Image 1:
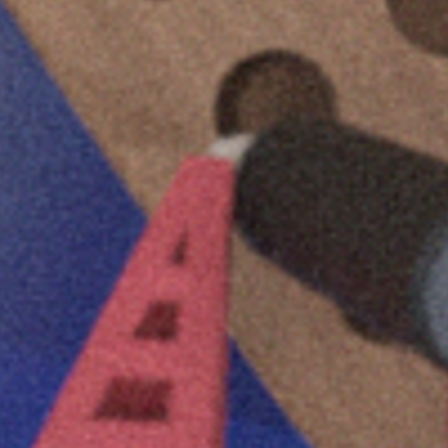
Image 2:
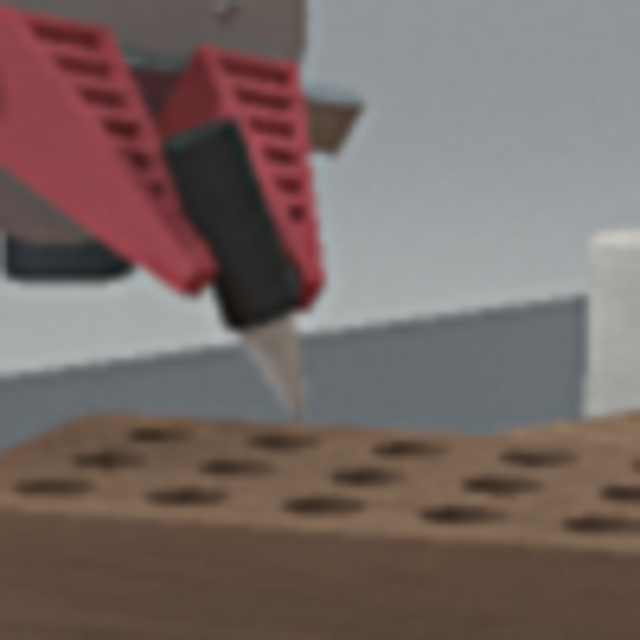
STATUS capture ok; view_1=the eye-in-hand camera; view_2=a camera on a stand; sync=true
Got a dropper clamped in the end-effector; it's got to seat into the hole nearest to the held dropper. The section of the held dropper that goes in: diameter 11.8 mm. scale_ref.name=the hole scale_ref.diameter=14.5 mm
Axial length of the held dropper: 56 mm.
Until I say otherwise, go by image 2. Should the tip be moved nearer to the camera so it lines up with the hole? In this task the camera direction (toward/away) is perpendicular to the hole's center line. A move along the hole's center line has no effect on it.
Yes
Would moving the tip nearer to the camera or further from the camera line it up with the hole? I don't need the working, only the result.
Nearer
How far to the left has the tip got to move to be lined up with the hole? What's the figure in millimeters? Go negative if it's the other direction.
3
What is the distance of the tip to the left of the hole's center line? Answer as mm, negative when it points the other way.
-3
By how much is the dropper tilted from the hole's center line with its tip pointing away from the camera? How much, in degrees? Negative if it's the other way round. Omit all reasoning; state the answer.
1
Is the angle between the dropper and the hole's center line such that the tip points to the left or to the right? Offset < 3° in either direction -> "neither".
Right
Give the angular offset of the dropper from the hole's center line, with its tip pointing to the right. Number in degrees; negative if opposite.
19
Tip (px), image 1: x=221, y=150
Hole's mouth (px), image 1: x=276, y=112
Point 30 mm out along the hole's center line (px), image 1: x=327, y=111
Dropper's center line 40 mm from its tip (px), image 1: x=399, y=239
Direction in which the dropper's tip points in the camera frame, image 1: [-0.47, -0.10, 0.88]
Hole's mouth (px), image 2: x=284, y=442
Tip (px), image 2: x=300, y=419
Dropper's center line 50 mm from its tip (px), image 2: x=209, y=162
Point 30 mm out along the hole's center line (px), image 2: x=283, y=279
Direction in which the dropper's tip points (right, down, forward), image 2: [0.31, 0.92, 0.25]
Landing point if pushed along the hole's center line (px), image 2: x=300, y=434
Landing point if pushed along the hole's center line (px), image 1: x=218, y=149
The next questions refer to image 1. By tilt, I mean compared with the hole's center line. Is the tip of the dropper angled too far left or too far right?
Too far left
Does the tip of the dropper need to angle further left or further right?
Further right
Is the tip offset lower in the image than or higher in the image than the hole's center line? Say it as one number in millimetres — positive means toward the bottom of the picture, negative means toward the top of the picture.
4
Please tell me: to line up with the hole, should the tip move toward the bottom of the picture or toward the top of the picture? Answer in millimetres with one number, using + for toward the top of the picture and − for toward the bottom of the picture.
4
